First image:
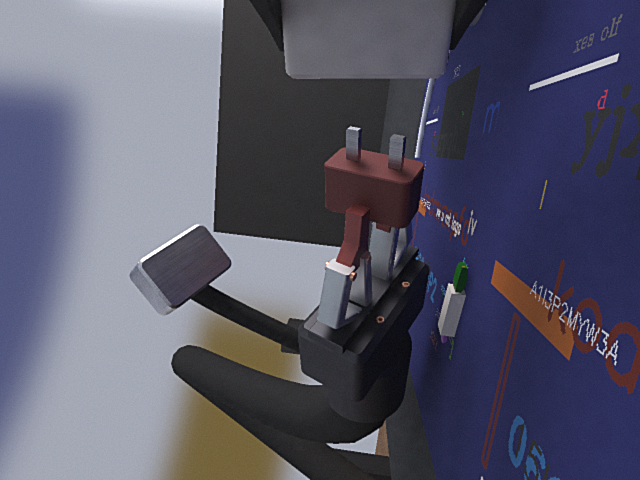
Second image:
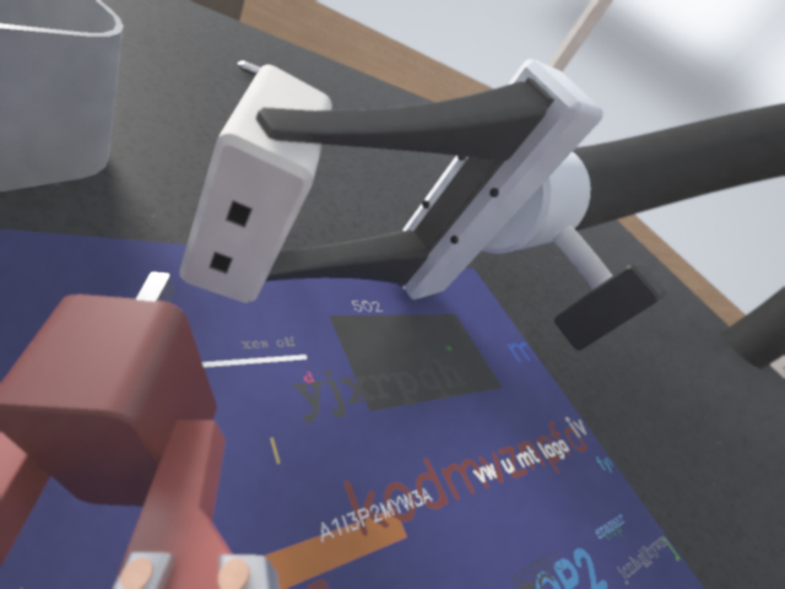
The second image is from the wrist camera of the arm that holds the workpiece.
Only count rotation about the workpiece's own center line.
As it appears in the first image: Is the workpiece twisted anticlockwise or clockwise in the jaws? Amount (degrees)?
6° anticlockwise

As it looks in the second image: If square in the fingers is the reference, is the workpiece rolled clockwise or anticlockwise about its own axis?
clockwise

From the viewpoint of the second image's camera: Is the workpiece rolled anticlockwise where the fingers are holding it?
no
